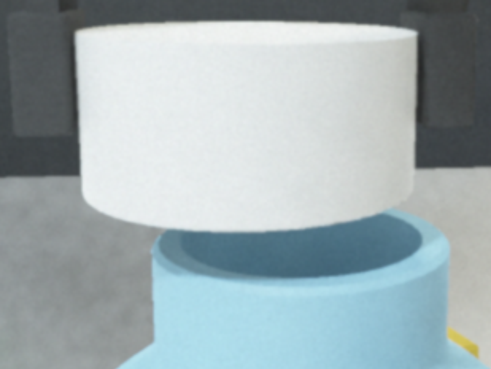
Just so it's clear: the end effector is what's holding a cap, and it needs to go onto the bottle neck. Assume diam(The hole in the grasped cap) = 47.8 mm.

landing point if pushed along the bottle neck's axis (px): [252, 237]
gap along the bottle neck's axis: 8.7 mm
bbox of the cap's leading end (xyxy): [84, 151, 413, 232]
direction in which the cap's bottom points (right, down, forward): [-0.01, 0.98, 0.18]
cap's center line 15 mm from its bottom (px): [251, 89]
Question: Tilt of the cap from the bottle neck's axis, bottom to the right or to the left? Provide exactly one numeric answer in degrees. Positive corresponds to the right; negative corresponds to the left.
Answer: 0
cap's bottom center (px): [252, 184]
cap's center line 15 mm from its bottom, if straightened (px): [251, 89]
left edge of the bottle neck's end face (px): [159, 238]
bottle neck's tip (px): [302, 235]
